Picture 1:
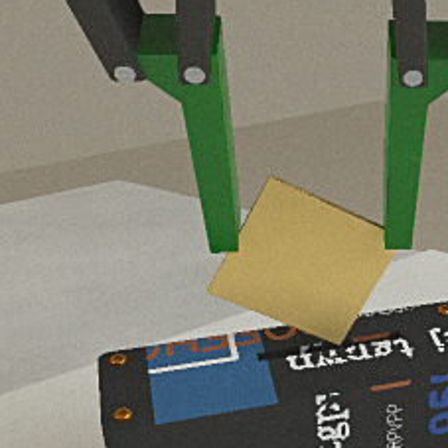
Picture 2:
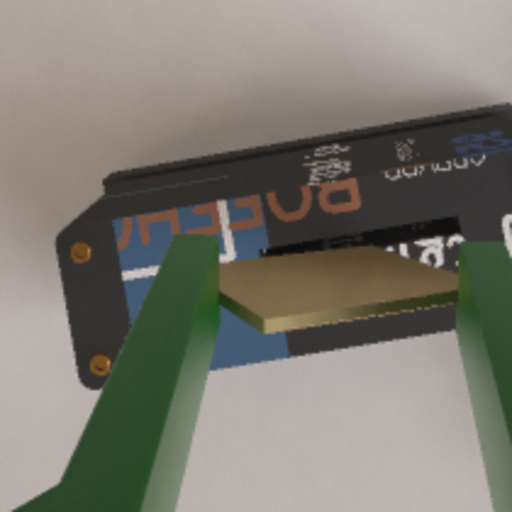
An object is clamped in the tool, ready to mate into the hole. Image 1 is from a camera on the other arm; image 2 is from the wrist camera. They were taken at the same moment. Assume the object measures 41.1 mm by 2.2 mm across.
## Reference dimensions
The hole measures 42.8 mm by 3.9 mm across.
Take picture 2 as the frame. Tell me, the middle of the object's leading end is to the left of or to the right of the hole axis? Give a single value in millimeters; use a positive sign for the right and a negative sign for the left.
-15.4
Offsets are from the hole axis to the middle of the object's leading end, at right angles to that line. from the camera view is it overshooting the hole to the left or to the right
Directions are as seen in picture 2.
to the left
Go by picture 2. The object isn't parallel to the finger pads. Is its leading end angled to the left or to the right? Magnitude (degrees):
28 deg left
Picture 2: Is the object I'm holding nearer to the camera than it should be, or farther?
It's farther than it should be.
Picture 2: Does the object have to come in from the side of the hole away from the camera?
Yes
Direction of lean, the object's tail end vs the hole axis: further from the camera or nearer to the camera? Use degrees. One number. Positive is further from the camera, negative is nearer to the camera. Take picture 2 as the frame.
-10
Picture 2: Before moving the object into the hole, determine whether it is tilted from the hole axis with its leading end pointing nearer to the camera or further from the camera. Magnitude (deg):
10 deg further
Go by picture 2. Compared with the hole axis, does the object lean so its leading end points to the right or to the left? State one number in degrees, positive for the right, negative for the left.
-28
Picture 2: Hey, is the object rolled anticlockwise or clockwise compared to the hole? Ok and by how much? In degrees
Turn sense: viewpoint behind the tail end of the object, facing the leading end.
11 deg clockwise
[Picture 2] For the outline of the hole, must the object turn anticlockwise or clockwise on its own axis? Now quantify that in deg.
11 deg anticlockwise
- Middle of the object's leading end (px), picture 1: [275, 318]
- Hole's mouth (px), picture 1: [331, 345]
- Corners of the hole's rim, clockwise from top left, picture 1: [256, 353], [399, 330], [402, 338], [258, 361]
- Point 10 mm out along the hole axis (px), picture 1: [330, 318]
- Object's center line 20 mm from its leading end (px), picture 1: [307, 262]
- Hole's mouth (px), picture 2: [359, 241]
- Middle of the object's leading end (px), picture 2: [281, 261]
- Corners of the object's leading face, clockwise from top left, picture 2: [181, 266], [371, 245], [371, 256], [181, 278]
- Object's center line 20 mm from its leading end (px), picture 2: [328, 282]
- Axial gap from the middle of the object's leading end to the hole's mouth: 11.4 mm
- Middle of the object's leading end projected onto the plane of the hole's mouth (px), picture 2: [285, 243]
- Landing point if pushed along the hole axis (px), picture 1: [277, 349]
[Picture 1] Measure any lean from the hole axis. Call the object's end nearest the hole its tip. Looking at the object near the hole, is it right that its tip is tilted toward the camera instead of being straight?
Yes
